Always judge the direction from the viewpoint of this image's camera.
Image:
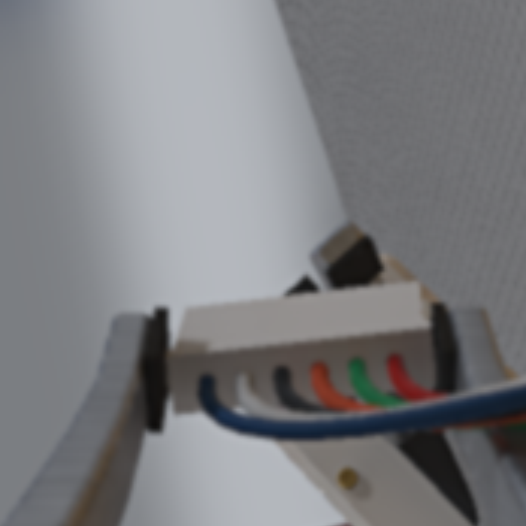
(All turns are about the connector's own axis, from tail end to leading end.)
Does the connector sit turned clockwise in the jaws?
No
